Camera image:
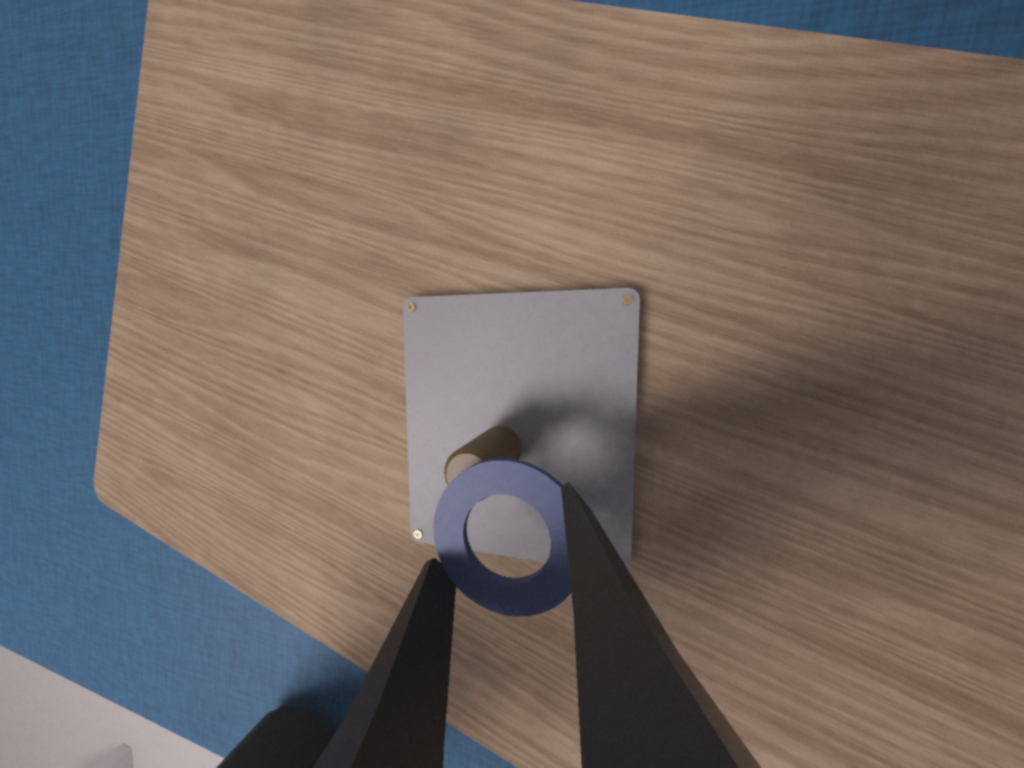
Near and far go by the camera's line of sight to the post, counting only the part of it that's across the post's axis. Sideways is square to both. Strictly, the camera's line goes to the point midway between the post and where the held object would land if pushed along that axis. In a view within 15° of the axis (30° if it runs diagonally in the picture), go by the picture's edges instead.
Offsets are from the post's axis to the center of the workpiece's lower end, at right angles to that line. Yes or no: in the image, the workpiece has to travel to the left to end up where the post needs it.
Yes
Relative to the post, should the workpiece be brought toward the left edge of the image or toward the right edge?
It should be brought toward the left edge.
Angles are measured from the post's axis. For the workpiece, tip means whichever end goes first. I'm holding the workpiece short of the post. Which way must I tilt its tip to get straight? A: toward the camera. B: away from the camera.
A
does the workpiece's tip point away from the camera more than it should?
yes
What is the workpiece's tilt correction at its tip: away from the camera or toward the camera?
The tip needs 2° toward the camera.
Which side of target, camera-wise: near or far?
Far.
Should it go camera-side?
Yes.
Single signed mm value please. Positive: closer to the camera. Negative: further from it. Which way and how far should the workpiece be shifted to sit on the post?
6.1
